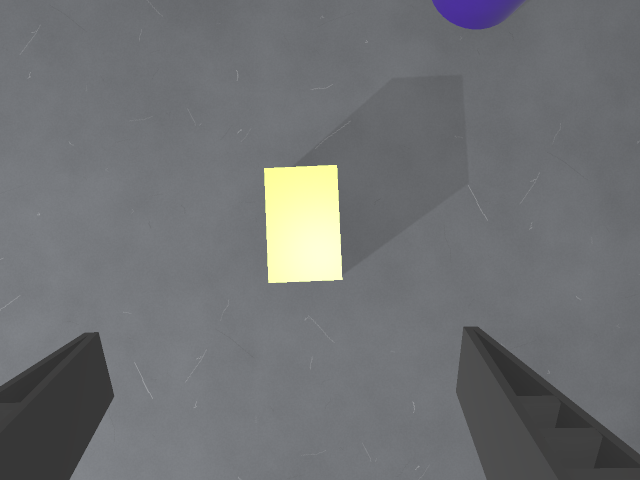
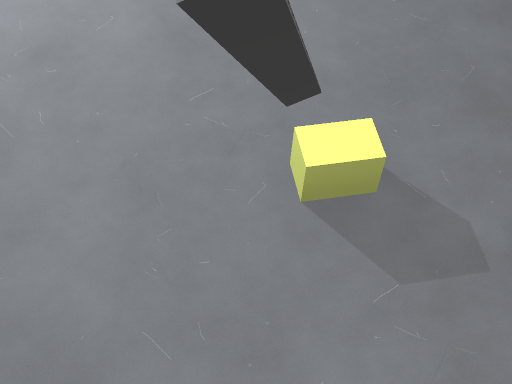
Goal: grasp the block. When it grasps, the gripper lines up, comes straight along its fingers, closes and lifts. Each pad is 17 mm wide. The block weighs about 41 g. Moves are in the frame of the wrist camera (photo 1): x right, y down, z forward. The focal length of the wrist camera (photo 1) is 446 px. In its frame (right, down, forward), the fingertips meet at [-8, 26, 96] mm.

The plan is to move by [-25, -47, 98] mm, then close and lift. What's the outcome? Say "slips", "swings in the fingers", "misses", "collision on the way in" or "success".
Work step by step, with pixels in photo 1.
Open fingertips: [157, 193] and [331, 189]
Their height above the table: 19 mm
Way in: a finger hits the block at [336, 223].
Answer: collision on the way in
